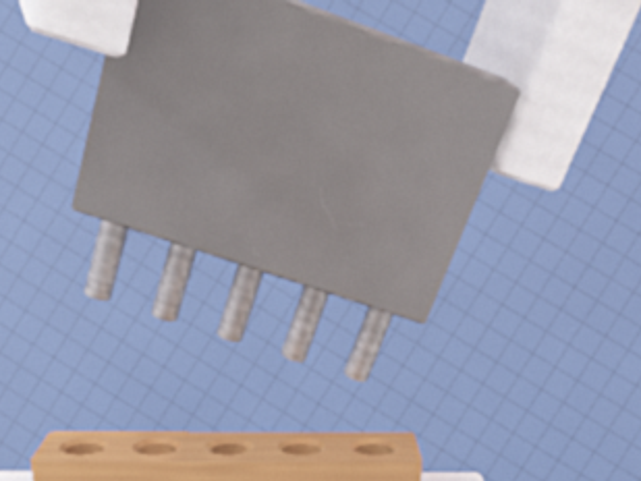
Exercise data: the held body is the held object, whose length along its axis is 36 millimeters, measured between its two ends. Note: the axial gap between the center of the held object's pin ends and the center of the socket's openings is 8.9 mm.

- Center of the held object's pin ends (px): (229, 336)
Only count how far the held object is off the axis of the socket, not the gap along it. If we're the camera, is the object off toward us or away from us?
away from us
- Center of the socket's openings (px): (229, 446)
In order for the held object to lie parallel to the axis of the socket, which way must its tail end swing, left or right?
Left
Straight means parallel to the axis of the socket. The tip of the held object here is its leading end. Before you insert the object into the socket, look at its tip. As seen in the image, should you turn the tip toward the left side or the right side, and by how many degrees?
The right side, 18 degrees
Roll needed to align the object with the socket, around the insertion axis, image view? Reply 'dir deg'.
cw 2
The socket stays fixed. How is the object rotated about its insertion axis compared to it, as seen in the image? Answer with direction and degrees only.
counterclockwise 2 degrees
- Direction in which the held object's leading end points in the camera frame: [-0.32, 0.83, 0.46]
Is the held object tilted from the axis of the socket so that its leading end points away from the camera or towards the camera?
Away
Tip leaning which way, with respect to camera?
Away from the camera.
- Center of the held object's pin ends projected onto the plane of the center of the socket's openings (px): (231, 407)
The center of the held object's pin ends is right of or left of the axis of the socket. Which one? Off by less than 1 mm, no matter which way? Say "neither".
neither
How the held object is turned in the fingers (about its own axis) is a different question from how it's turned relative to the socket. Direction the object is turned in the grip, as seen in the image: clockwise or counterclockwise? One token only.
clockwise
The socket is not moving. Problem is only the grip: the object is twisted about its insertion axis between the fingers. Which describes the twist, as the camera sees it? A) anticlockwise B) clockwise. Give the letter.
B
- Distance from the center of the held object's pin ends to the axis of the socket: 14 mm
